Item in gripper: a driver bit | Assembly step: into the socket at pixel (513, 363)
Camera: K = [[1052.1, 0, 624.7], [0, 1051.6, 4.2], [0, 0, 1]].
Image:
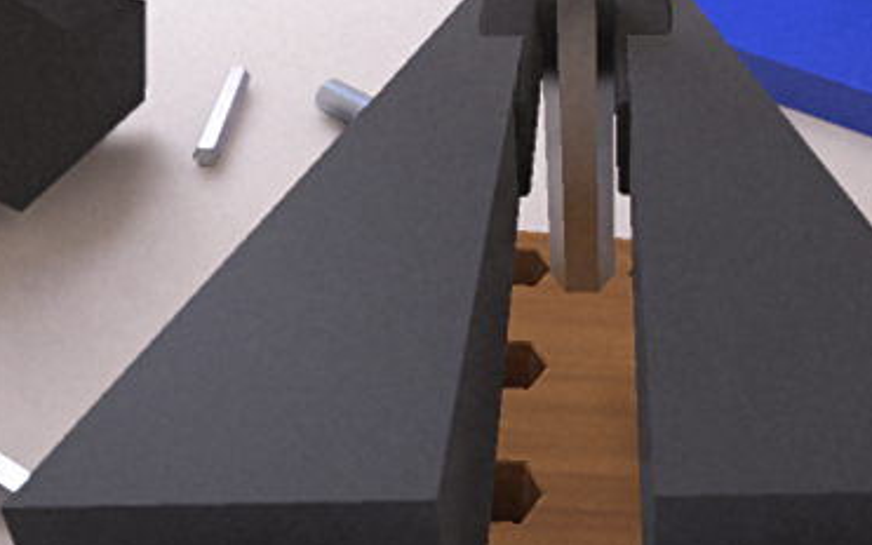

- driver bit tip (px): (582, 276)
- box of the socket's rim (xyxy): [480, 341, 545, 387]
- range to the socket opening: 15.0 cm
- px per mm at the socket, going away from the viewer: 5.5
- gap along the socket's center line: 10.9 mm
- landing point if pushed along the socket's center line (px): (574, 337)

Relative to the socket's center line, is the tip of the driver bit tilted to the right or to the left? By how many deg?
right, 7°

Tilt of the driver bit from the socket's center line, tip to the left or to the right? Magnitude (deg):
right, 7°

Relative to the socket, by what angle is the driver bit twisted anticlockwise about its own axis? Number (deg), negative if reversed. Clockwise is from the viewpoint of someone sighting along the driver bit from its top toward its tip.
-1

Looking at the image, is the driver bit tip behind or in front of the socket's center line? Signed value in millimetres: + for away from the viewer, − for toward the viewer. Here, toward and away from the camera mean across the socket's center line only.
+6.2

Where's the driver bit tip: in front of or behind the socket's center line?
behind
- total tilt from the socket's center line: 7°
